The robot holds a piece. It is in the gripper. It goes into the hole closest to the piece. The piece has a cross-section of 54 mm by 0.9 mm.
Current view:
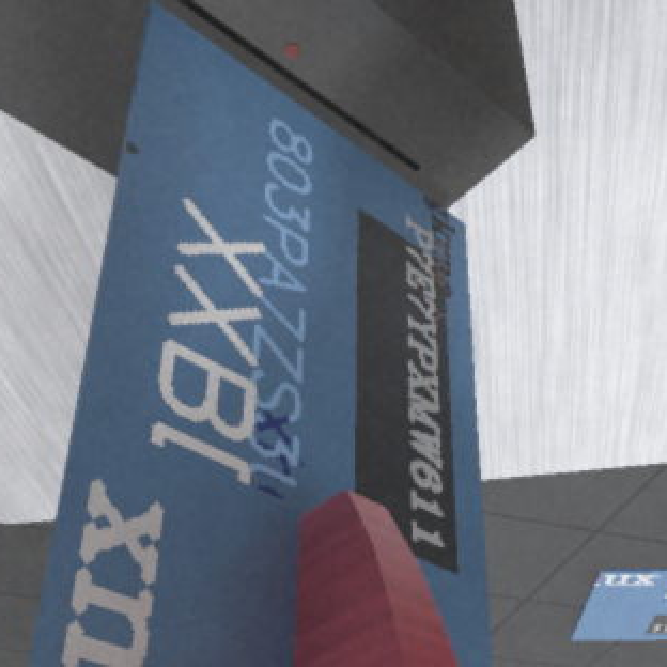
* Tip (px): [323, 125]
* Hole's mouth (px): [276, 66]
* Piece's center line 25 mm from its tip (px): [318, 264]
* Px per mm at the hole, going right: 7.3
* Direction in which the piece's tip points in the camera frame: [0.03, -0.86, 0.50]
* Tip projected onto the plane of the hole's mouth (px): [323, 78]
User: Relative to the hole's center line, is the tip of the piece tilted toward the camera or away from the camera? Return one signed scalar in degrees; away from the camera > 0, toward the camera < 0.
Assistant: -2
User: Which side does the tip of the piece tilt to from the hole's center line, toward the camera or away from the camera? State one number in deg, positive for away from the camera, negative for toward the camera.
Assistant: -2
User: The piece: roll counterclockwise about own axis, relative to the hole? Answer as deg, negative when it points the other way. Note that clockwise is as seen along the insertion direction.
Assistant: 0
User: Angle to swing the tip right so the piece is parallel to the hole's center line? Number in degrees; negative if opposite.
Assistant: -1
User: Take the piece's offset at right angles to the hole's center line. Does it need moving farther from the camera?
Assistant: No.
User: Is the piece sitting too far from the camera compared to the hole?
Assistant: Yes
